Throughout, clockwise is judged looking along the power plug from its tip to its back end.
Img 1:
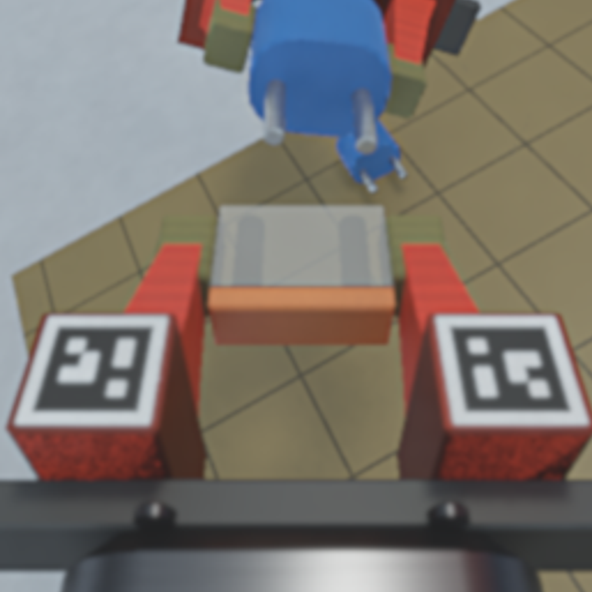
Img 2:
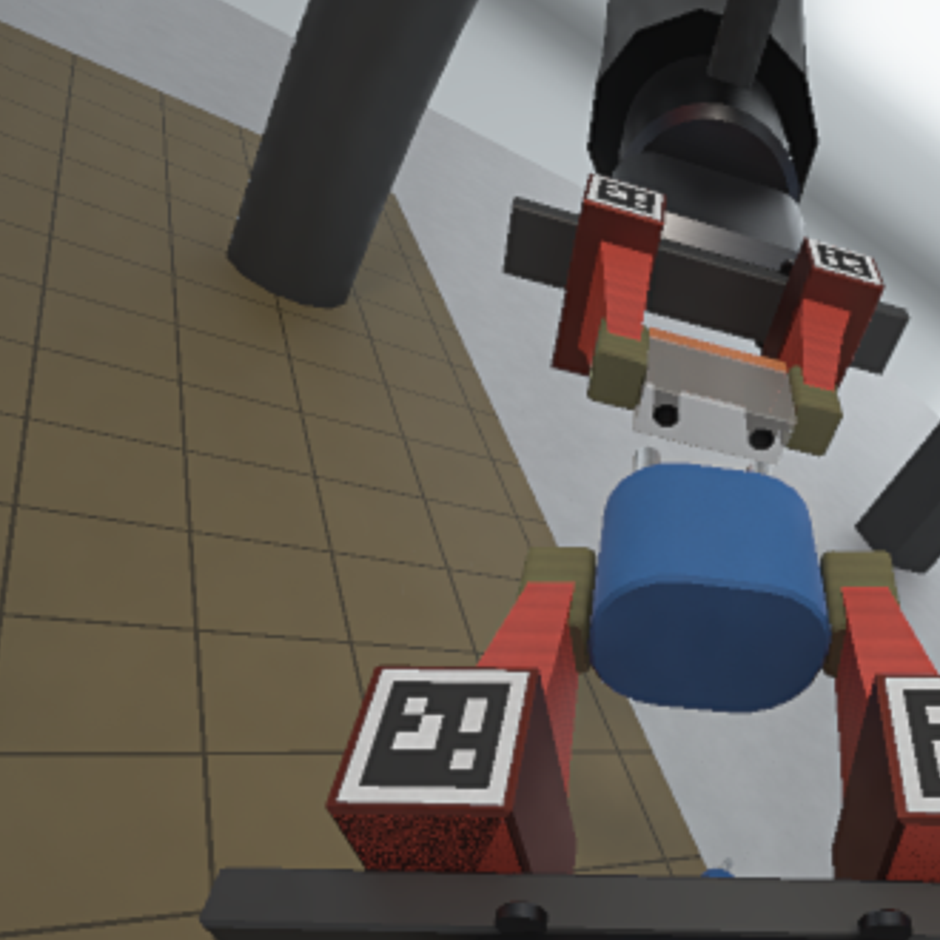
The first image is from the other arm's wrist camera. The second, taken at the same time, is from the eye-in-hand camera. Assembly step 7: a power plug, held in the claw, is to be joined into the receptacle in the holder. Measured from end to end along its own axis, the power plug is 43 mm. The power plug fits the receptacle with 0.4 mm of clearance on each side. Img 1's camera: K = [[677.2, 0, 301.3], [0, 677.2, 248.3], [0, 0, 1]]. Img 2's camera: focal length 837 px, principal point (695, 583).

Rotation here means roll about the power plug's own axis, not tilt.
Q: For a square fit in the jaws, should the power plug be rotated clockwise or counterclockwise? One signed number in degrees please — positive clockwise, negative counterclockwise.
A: 9.4
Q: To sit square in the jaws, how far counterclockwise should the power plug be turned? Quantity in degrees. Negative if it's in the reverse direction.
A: -9.4
